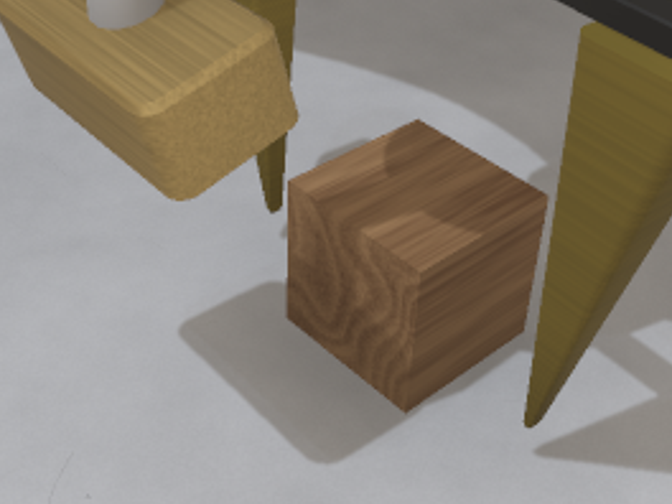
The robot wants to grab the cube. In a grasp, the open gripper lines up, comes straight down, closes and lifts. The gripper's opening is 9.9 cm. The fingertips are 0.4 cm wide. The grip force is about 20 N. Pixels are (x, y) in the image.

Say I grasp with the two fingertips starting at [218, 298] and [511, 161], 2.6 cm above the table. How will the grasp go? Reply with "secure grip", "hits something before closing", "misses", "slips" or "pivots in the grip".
secure grip
